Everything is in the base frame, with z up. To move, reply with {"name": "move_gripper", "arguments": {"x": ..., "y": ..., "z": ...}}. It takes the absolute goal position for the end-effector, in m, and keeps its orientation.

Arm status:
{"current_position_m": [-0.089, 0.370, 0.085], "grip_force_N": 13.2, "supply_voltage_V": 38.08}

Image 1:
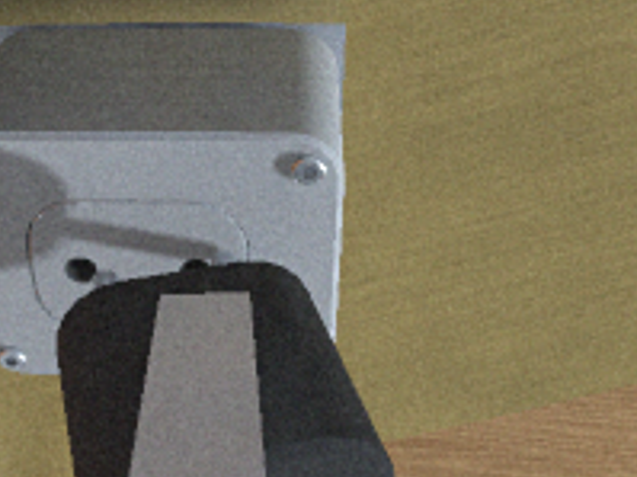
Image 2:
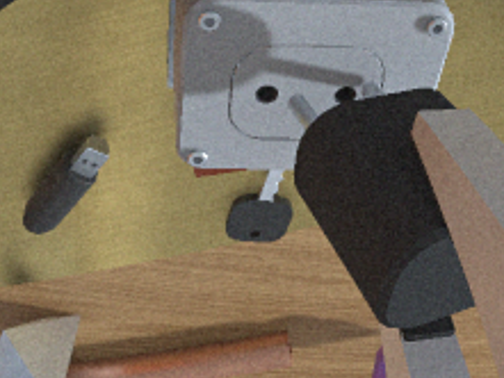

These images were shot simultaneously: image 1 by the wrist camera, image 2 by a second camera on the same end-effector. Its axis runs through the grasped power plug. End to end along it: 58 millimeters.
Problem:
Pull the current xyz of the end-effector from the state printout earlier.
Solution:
[-0.089, 0.370, 0.085]

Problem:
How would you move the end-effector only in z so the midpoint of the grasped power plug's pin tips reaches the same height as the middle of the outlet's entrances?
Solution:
{"name": "move_gripper", "arguments": {"x": -0.089, "y": 0.370, "z": 0.081}}

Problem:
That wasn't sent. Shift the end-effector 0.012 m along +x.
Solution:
{"name": "move_gripper", "arguments": {"x": -0.077, "y": 0.370, "z": 0.085}}
